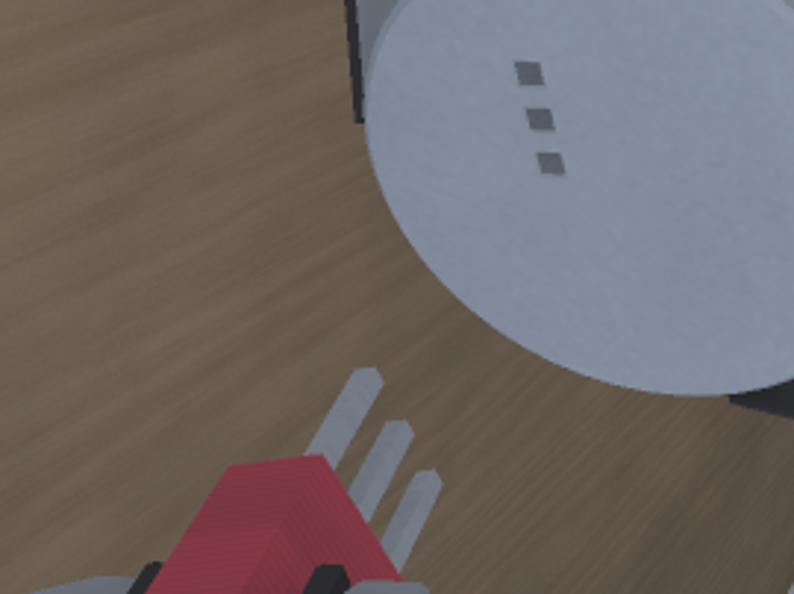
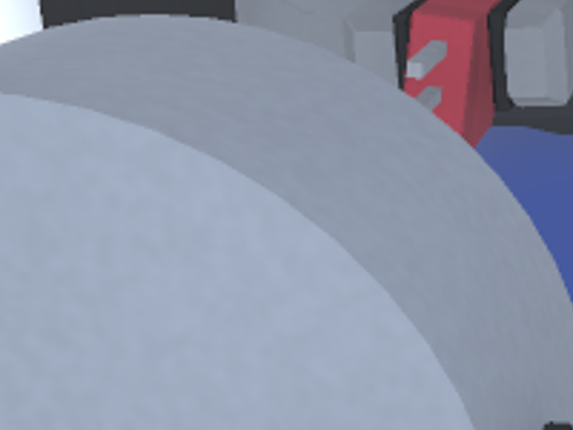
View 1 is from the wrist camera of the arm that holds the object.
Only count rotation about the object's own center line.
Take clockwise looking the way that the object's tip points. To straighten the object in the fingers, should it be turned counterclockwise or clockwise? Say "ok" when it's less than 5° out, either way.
Clockwise

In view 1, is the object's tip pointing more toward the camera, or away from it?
Away

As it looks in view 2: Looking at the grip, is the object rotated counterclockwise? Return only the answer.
No
